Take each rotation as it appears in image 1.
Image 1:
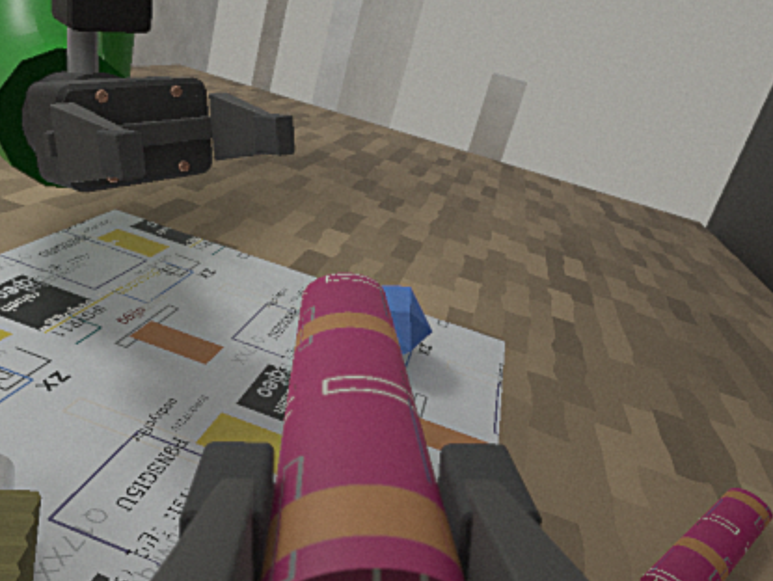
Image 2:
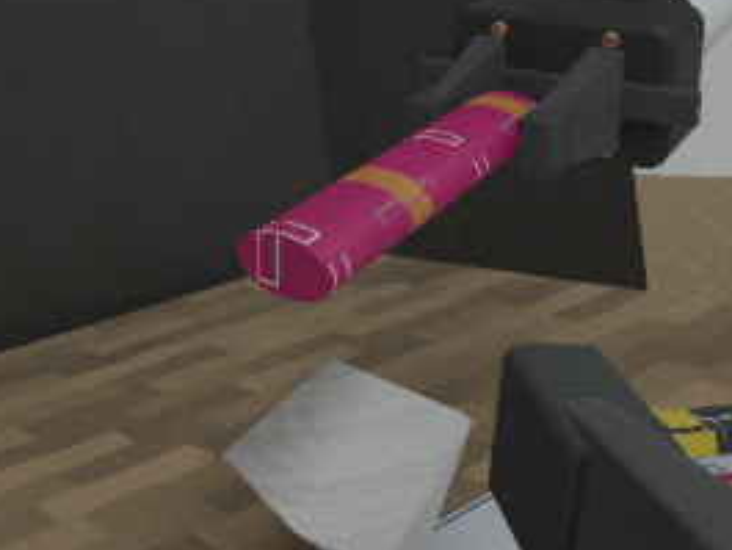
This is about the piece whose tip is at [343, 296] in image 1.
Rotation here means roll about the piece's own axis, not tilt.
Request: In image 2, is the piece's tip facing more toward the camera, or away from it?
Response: Toward
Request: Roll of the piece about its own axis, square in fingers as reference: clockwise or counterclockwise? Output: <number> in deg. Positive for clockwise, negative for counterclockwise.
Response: -2.8
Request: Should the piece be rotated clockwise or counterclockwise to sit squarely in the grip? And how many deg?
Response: Clockwise, 2.8 degrees
